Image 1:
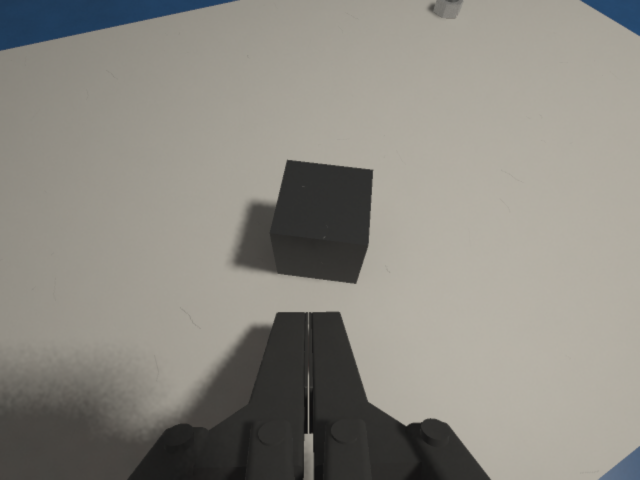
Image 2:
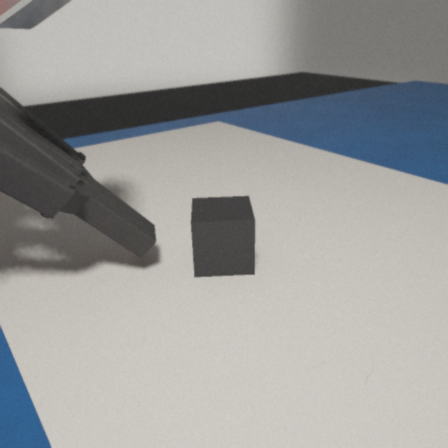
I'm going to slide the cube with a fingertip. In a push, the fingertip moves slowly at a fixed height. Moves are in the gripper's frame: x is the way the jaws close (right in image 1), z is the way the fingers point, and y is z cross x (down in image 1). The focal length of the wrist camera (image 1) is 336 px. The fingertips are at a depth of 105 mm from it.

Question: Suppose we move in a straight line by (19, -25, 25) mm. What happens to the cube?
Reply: It slides, and turns counterclockwise by about 25° (seen from above).

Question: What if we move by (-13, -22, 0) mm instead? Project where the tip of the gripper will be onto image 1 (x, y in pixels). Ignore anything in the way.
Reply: (264, 263)

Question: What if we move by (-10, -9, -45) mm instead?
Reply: (251, 414)
